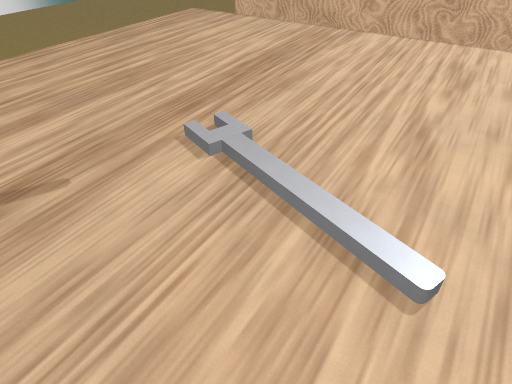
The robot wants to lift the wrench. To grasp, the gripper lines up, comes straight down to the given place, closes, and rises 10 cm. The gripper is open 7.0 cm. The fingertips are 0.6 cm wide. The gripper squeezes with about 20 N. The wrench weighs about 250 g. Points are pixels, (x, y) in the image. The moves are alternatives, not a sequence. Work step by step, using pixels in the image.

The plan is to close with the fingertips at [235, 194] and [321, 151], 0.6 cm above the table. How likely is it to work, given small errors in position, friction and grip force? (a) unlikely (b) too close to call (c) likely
Way in: clear.
The fingers overlap it by 0.4 cm from their tips.
Width at the pads: 1.6 cm
Once gripped, the pads press on it head-on.
Weight: about 250 g
Center of mass: [277, 175], 0.1 cm horizontally from the middle of where it's gripped
The pads can hold that.
Answer: c

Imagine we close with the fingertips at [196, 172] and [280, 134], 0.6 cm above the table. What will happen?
Way in: clear.
The fingers overlap it by 0.3 cm from their tips.
Width at the pads: 1.5 cm
Once gripped, the pads press on it head-on.
Weight: about 250 g
Center of mass: [277, 175], 3.3 cm horizontally from the middle of where it's gripped
The pads can hold that.
Answer: It's held firmly, and lifts cleanly.

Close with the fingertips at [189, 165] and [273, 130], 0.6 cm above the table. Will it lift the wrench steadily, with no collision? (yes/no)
Way in: clear.
The fingers overlap it by 0.4 cm from their tips.
Width at the pads: 1.5 cm
Once gripped, the pads press on it head-on.
Weight: about 250 g
Center of mass: [277, 175], 4.3 cm horizontally from the middle of where it's gripped
The pads can hold that.
Answer: yes

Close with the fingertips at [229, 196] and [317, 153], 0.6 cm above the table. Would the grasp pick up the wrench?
Way in: clear.
The fingers overlap it by 0.3 cm from their tips.
Width at the pads: 1.5 cm
Once gripped, the pads press on it head-on.
Weight: about 250 g
Center of mass: [277, 175], 0.1 cm horizontally from the middle of where it's gripped
The pads can hold that.
Answer: Yes.
